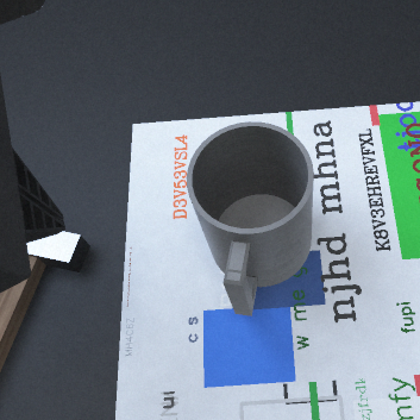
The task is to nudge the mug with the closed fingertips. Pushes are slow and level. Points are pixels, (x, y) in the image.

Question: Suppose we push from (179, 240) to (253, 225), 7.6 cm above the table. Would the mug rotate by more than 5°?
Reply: Yes
